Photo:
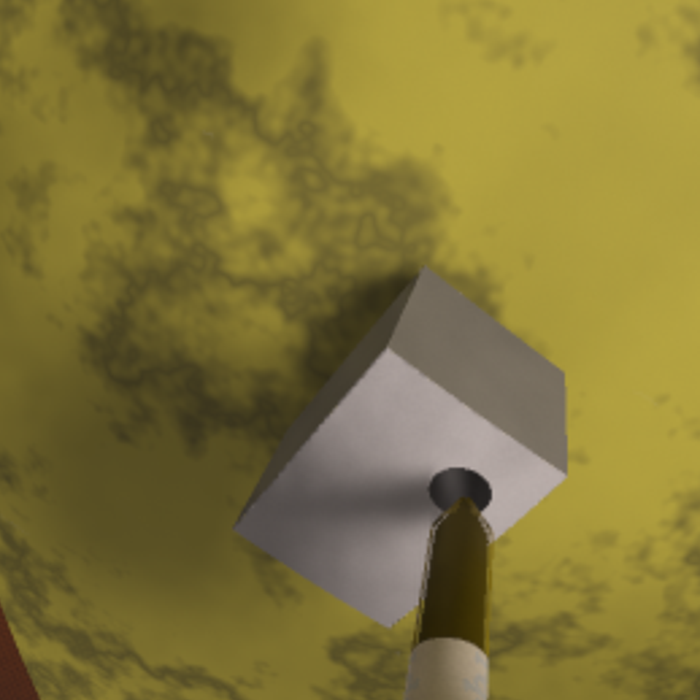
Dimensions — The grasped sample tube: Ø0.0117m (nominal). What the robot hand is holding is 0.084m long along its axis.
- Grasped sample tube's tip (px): [465, 502]
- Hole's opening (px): [460, 492]
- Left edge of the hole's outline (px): [428, 486]
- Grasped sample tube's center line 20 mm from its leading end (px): [458, 569]
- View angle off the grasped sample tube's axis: 38°
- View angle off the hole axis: 39°
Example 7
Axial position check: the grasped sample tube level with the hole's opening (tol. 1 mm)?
No
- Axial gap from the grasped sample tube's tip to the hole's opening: 3.2 mm
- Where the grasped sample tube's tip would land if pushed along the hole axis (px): [466, 492]
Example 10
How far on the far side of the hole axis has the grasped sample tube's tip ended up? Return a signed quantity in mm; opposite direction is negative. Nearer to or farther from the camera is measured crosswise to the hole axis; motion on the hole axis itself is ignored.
-0.3
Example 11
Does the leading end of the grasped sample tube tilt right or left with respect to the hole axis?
Left
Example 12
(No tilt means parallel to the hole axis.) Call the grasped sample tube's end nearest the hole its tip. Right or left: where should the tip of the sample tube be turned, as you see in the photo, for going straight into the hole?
right
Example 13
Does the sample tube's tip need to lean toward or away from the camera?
It needs to lean toward the camera.
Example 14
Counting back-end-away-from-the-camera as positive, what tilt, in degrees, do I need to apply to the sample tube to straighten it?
2 degrees
